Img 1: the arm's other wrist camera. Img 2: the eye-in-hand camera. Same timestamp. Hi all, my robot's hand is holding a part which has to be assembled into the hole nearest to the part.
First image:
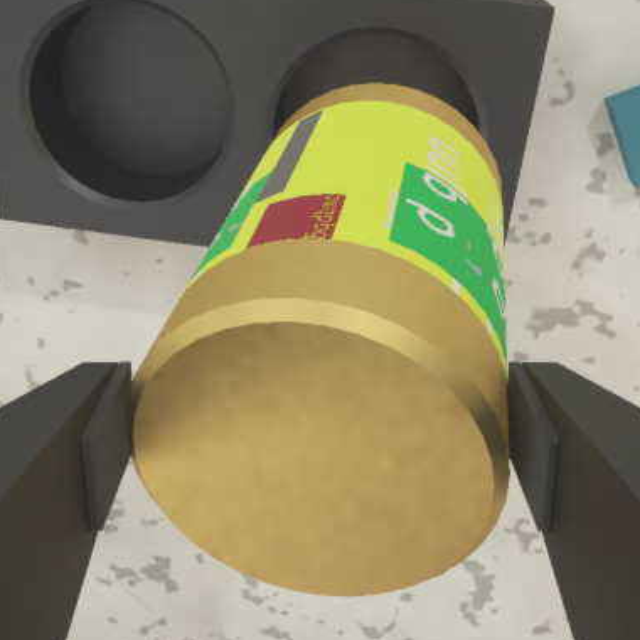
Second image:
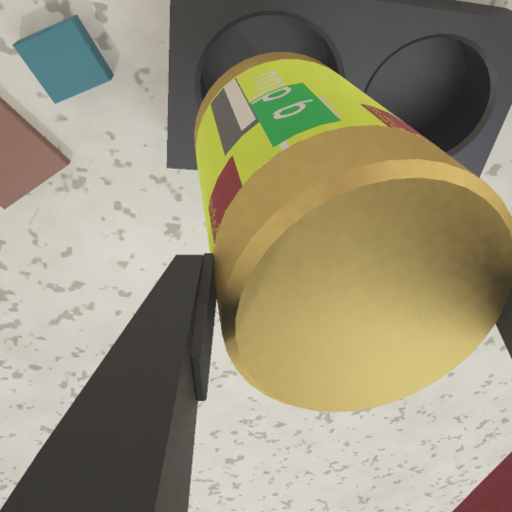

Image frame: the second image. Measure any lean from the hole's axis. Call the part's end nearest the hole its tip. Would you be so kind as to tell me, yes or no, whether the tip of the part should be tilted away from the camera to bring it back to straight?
No
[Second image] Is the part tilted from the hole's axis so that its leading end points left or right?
left
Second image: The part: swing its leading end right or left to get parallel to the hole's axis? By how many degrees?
right, 7 degrees
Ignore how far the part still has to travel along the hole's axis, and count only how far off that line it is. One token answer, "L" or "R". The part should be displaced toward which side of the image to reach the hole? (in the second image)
R
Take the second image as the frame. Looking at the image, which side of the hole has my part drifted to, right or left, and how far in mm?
Left, 2 mm
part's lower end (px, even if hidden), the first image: (380, 194)
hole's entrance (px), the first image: (374, 140)
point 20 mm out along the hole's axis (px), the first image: (372, 164)
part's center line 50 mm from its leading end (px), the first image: (345, 327)
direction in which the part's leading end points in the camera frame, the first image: [0.18, -0.47, 0.87]
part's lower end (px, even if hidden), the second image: (277, 134)
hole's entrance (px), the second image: (271, 89)
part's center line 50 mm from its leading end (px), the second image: (322, 211)
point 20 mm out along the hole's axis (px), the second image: (276, 110)
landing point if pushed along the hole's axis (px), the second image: (266, 88)
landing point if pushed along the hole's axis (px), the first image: (382, 141)
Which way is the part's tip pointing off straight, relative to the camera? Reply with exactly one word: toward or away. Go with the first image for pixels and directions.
toward
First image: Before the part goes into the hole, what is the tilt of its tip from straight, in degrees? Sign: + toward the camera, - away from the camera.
+6°
